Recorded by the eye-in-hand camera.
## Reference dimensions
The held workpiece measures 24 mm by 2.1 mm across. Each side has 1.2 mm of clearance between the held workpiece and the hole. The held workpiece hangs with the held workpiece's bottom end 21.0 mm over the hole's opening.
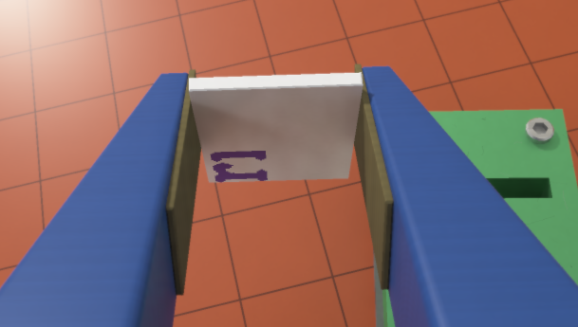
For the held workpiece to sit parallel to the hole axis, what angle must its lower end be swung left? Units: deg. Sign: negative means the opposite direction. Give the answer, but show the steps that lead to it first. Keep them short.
Lower end at (278, 175)
30 mm back along its center line: (275, 88)
If it were straight, that would be at (261, 75)
The difference has a component of 16.0 px right
At about 7.01 px/mm, that's 16.0 / 7.01 = 2.3 mm
Its top leans asin(2.3 / 30) = 4° that way, so its lower end points left
Answer: -4
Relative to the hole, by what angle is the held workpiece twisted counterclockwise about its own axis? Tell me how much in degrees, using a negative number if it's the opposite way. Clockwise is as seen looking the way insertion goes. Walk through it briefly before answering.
Across its lower end, its midline runs from (209, 177) to (347, 173)
Matched to the hole, that would run from (209, 174) to (348, 176)
So it's rolled about 3° counterclockwise
Answer: 3
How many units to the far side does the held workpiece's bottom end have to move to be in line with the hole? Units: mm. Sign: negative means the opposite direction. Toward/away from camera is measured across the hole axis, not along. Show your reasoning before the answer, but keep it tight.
Lower end at (278, 175), hole at (481, 188)
Gap along the axis ≈ 21.0 mm
Pushed straight in, it lands at (287, 226)
Its miss has a component of 54.2 px to the near side
Scale that way ≈ 4.64 px/mm
Offset = 54.2 / 4.64 = 11.7 mm
Answer: 11.7
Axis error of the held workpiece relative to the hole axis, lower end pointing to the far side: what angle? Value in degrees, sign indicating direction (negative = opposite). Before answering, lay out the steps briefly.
If it were straight, the held workpiece would be seen about 28° from end-on
It's seen about 24° from end-on
Its top leans 28 - 24 = 4° to the near side, so its lower end points to the far side
Answer: 4
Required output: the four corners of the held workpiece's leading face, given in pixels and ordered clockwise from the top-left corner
(209, 171), (347, 167), (348, 178), (209, 183)
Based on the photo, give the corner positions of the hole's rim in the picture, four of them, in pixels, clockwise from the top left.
(412, 178), (549, 177), (552, 197), (413, 199)
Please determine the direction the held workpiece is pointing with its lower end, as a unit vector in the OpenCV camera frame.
[0.03, 0.48, 0.88]
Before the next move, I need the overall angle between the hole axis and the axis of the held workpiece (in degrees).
6°
